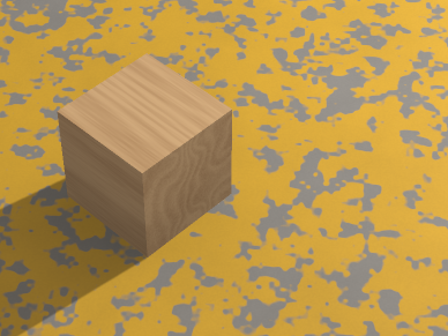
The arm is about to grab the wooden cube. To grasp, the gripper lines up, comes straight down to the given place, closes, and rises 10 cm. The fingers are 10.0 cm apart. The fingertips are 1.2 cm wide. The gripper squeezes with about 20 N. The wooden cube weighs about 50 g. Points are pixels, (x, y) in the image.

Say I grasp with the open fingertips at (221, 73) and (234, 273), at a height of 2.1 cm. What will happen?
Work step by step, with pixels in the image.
Way in: clear.
The fingers overlap it by 2.2 cm from their tips.
They meet a corner or a slope.
That's too steep for friction to hold.
Answer: It slips out as the fingers close.
